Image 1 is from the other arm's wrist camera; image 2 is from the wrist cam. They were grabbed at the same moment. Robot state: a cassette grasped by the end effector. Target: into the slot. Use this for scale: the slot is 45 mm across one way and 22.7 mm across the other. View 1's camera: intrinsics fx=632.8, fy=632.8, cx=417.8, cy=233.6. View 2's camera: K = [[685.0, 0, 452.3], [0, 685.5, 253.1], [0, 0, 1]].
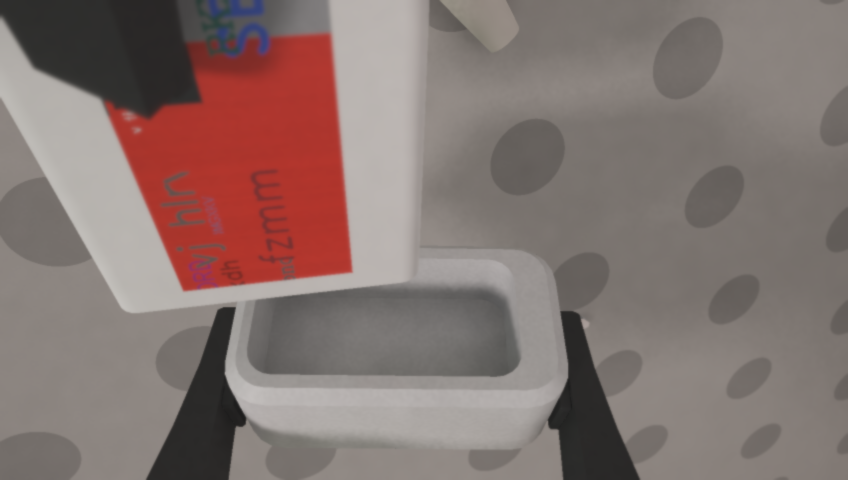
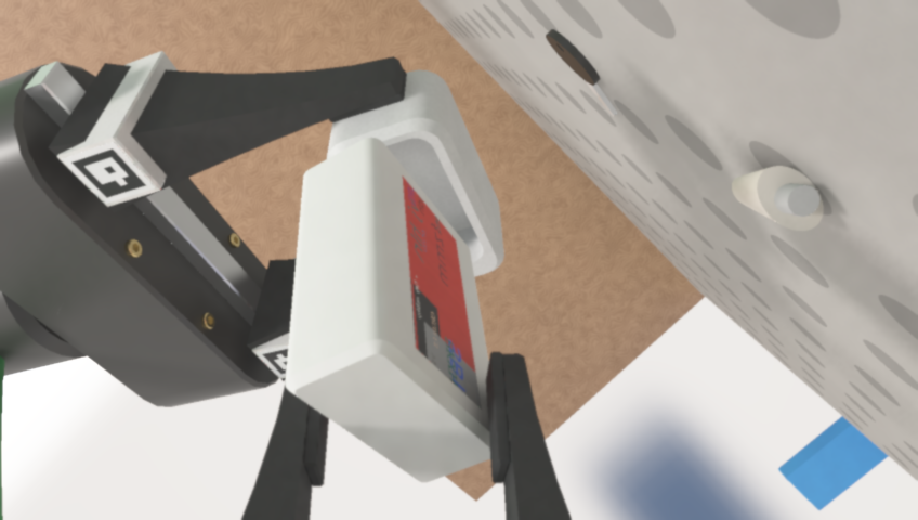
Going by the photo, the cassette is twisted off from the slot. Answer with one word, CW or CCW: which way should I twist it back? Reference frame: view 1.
CW
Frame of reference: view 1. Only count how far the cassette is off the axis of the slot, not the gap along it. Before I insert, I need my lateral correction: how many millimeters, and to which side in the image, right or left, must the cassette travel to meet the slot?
15.9 mm, right
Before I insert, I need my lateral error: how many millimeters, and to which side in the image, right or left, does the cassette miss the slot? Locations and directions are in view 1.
15.9 mm, left
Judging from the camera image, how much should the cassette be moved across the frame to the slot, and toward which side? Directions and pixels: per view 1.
15.9 mm toward the right
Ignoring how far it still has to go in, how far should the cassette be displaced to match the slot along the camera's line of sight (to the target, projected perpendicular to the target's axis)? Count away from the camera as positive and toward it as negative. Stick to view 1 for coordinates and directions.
-4.2 mm
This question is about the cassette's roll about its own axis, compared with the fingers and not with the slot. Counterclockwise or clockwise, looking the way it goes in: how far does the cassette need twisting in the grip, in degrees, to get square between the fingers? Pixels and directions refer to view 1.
clockwise, 32 degrees
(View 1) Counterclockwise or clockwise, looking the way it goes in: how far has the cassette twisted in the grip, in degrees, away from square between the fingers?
counterclockwise, 32 degrees
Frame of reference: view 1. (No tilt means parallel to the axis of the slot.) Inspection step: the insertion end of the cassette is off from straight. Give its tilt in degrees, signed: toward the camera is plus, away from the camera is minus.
5°
